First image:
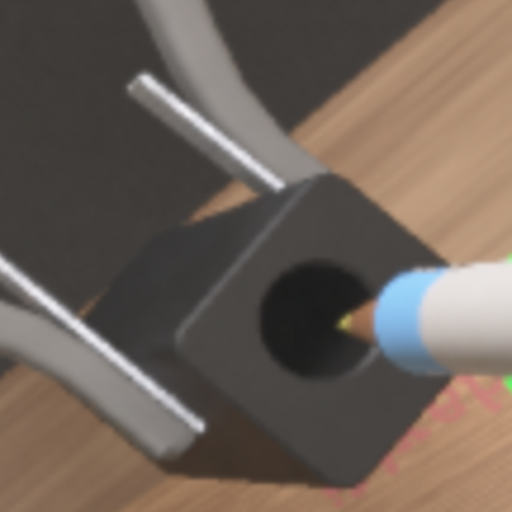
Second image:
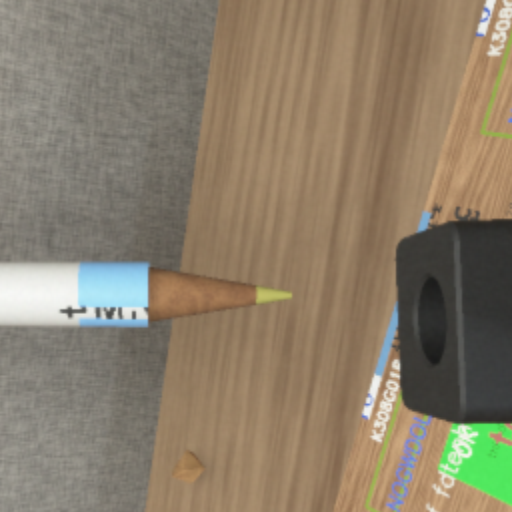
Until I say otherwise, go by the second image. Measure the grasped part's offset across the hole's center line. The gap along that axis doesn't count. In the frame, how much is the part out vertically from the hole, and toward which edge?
4.9 mm, toward the top edge
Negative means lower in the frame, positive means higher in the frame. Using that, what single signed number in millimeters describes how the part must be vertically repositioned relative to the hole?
-4.9 mm
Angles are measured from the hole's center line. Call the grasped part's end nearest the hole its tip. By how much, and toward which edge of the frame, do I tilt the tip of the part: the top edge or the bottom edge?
2° toward the top edge
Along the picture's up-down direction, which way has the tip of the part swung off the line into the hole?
Downward
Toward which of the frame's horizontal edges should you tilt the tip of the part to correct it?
Toward the top edge
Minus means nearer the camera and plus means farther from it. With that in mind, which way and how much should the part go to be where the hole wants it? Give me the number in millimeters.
+2.9 mm
